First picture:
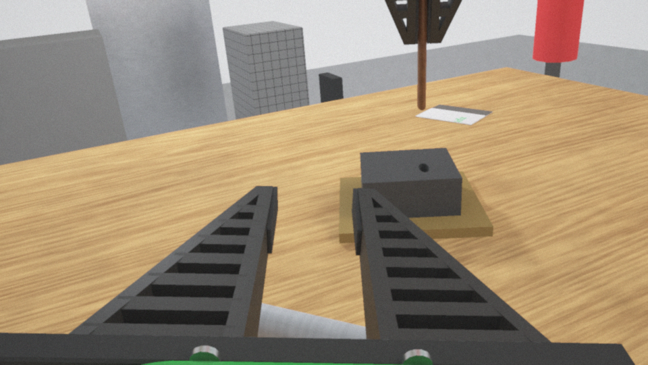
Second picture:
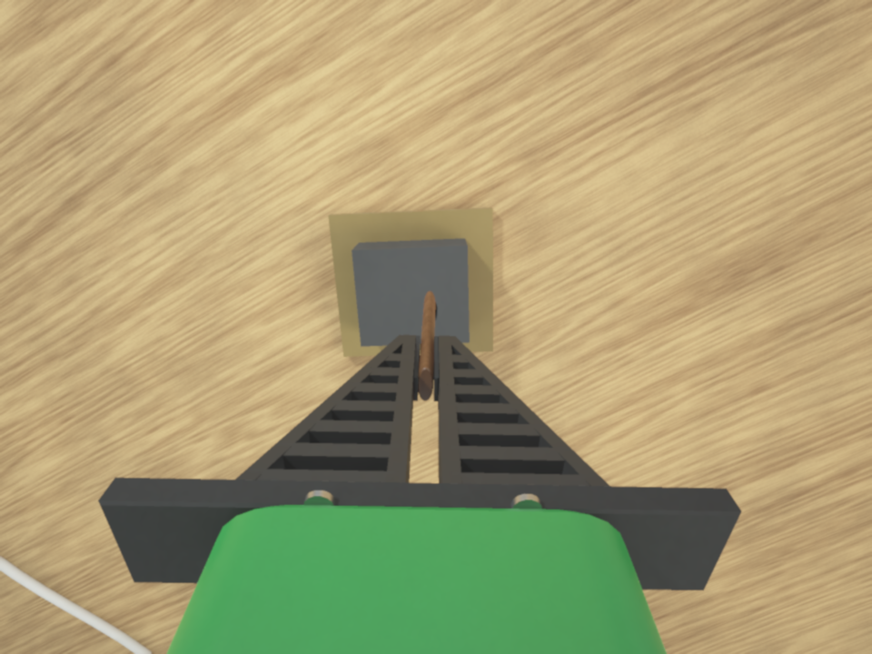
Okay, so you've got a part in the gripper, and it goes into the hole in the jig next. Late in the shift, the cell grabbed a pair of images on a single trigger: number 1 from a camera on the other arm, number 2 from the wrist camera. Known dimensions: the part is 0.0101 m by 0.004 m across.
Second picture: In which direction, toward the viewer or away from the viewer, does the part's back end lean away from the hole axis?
Away
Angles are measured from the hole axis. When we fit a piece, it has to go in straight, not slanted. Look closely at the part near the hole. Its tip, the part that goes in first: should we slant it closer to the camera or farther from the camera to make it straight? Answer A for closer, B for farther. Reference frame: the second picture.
B
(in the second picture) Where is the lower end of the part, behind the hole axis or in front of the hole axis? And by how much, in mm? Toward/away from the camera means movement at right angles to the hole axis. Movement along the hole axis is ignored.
In front, 11 mm
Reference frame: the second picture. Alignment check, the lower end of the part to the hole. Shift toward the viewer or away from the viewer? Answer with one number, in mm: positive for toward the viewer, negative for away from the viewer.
-11
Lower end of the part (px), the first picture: x=421, y=106
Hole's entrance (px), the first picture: x=423, y=167
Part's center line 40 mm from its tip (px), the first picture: x=422, y=21
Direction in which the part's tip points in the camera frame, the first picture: [0.09, 0.85, 0.52]
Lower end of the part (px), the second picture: x=429, y=304
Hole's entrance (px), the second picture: x=431, y=310
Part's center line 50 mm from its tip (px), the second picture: x=425, y=380
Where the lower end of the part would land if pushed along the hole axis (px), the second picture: x=430, y=285
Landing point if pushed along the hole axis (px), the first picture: x=421, y=159
